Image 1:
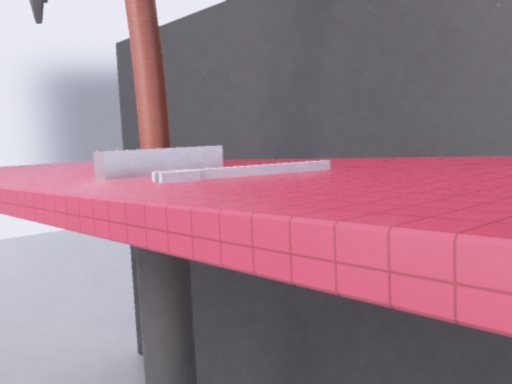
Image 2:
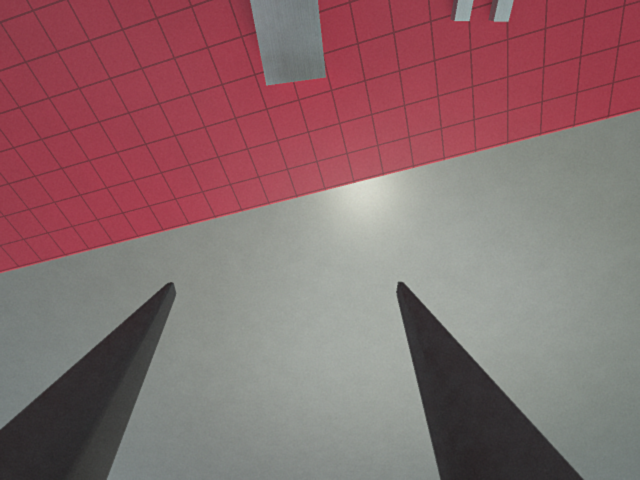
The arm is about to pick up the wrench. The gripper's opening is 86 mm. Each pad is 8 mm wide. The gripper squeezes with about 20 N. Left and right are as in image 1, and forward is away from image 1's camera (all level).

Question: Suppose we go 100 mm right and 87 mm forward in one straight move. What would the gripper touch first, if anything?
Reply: Nothing
